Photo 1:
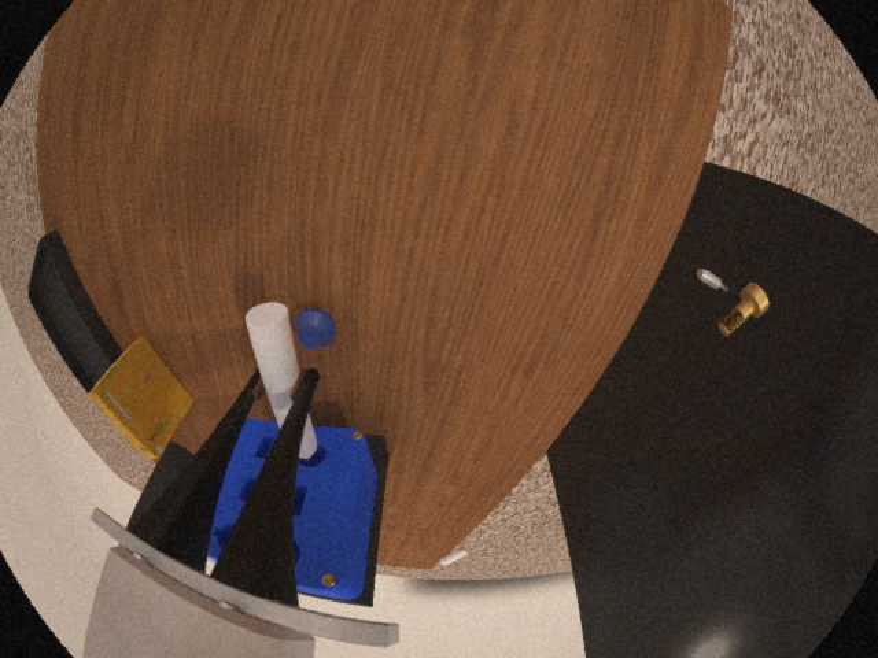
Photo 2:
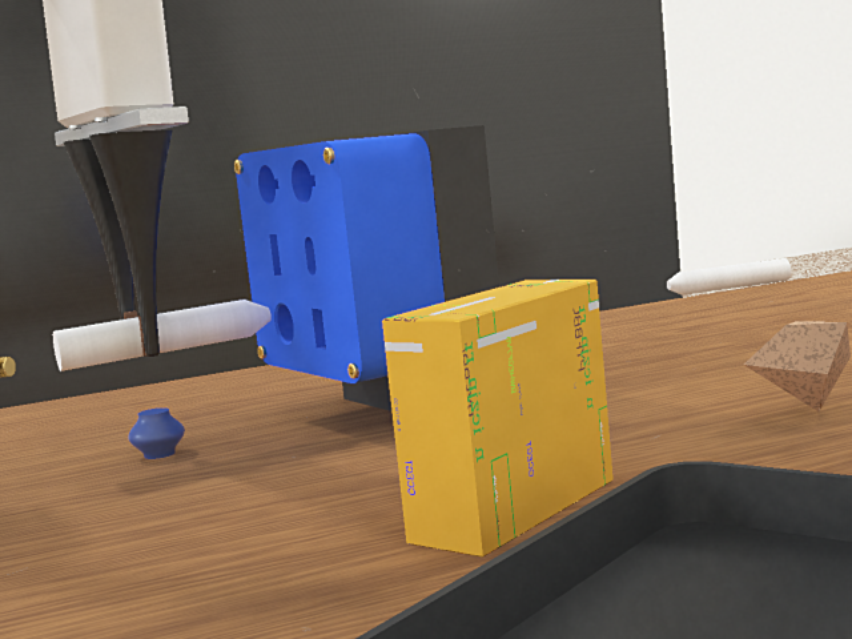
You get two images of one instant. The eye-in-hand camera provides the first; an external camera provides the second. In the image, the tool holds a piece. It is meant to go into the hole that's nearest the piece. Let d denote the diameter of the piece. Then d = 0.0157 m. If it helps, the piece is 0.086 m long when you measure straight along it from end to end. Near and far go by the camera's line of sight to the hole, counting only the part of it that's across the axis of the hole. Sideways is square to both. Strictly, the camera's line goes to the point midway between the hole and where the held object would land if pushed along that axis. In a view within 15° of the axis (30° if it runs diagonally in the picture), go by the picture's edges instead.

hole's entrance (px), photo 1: (311, 453)
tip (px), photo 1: (306, 454)
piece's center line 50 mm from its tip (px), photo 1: (284, 388)
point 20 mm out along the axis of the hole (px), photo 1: (300, 432)
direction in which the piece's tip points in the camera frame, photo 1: [-0.12, 0.83, 0.55]
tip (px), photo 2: (268, 314)
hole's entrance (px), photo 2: (283, 323)
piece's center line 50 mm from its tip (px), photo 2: (150, 335)
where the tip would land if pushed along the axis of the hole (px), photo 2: (282, 311)
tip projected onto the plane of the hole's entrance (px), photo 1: (309, 461)

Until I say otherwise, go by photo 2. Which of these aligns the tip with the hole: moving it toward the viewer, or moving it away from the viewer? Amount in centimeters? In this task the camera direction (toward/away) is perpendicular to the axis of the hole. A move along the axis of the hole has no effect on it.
away, 0.05 cm

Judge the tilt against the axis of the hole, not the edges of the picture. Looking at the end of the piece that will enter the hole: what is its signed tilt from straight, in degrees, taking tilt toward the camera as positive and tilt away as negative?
7°

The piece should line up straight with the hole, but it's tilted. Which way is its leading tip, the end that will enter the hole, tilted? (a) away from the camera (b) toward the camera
b
